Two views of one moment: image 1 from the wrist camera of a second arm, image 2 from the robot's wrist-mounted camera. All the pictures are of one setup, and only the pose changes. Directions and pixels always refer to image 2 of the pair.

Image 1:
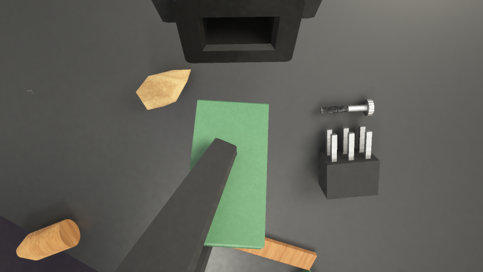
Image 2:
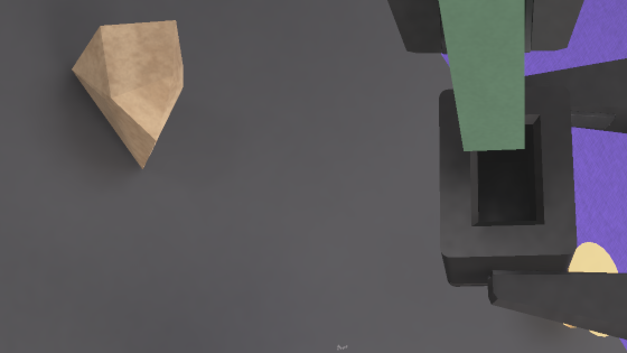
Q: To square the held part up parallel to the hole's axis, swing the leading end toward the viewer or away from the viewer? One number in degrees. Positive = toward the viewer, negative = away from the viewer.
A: -4
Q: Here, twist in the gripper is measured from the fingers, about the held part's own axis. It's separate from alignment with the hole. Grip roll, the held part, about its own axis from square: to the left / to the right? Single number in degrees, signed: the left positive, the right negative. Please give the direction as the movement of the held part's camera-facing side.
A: 0
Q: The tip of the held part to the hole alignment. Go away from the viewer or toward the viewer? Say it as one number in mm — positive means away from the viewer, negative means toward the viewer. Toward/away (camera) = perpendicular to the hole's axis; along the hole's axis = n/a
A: -2
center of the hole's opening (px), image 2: (506,169)
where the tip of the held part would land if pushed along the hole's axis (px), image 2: (493,160)

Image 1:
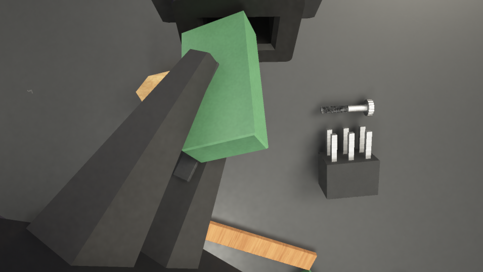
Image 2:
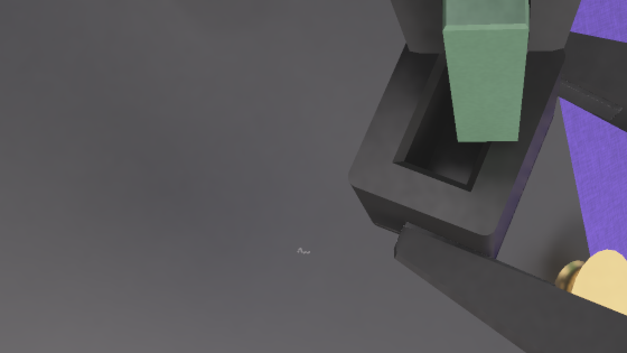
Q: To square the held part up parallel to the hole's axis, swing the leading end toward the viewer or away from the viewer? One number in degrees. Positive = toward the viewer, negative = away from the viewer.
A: 3
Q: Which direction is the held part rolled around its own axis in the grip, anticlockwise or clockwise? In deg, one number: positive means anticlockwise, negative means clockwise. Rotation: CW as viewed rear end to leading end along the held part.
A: 0
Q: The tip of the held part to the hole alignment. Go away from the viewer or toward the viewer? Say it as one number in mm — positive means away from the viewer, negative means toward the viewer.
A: -4
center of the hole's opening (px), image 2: (457,115)
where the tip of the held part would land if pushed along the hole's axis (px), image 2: (487,92)

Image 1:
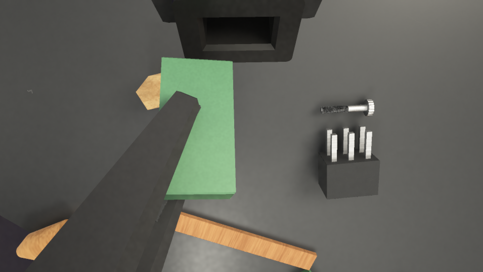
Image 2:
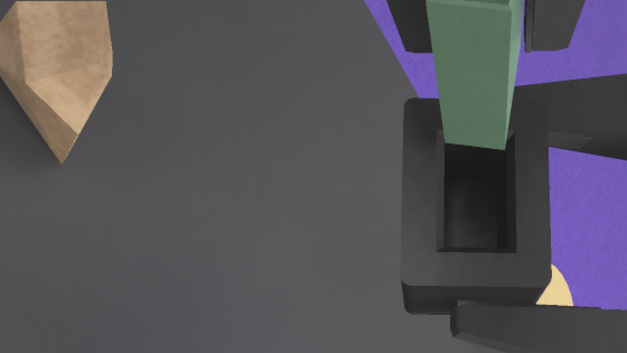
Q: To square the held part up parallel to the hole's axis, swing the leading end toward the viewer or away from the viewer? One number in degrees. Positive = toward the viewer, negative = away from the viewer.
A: 1
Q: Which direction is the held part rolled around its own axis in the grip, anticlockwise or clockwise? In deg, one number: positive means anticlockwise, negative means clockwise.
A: -8
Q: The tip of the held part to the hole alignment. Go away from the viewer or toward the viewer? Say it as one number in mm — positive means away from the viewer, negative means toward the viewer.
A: -12
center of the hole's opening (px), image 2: (476,190)
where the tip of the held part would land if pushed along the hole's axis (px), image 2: (477,128)

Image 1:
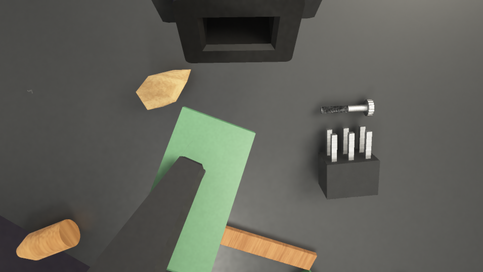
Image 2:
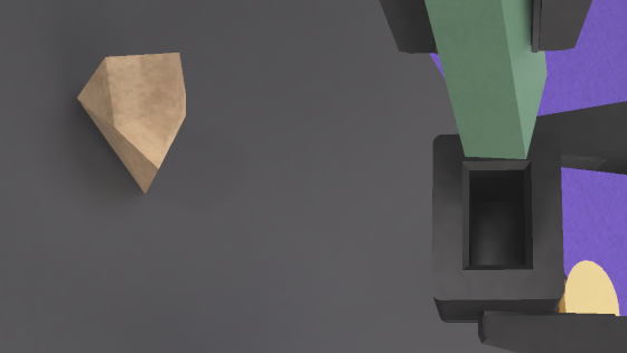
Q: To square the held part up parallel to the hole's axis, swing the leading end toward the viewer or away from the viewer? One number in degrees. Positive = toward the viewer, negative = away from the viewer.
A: -19
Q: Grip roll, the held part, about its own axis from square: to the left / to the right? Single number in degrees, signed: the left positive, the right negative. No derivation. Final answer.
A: 13
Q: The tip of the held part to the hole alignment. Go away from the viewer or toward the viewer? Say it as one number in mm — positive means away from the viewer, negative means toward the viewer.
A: -6
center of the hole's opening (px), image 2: (497,214)
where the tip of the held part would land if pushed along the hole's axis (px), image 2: (503,187)

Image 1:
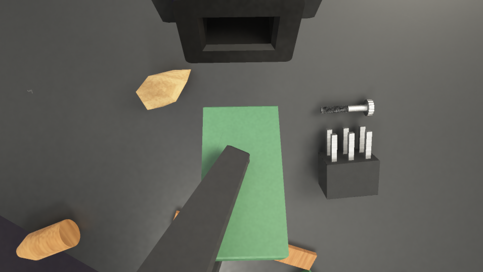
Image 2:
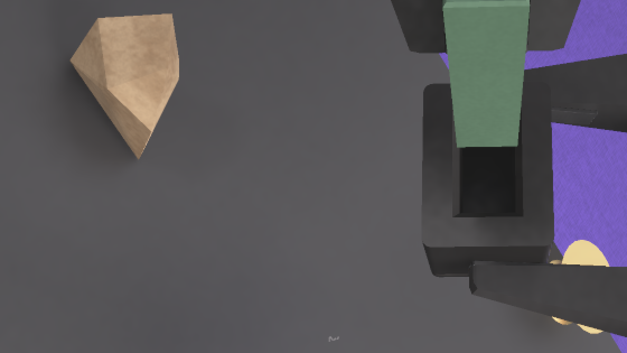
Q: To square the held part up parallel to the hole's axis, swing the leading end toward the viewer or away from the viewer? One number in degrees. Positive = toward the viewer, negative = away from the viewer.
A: 0
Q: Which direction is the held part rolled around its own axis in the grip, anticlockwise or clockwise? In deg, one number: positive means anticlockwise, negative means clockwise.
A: 0
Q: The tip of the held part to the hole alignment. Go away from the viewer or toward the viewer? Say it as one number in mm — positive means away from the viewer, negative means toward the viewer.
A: 0
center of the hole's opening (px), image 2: (487,162)
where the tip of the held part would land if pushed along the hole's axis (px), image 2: (487,162)

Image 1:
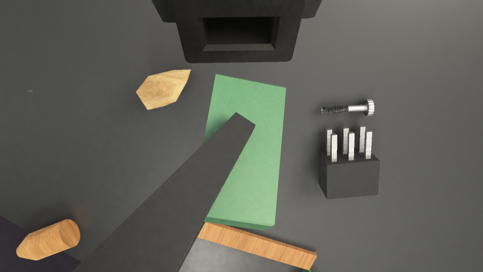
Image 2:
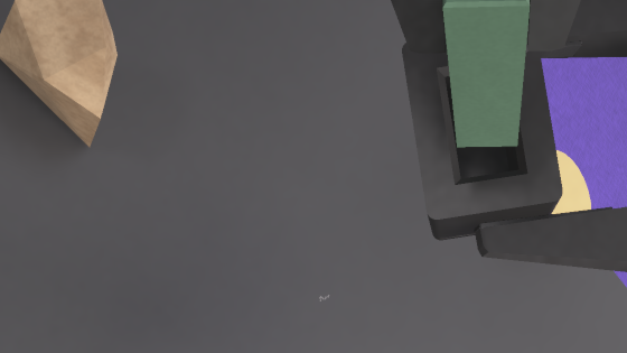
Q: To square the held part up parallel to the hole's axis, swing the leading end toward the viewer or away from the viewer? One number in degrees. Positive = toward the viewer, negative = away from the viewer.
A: -8
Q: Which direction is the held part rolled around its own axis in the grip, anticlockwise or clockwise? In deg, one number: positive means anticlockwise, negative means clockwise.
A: 0
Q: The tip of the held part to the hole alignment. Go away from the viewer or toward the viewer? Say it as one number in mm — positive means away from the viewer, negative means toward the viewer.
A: 2
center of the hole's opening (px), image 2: (481,120)
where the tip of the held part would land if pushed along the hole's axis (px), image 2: (483,132)
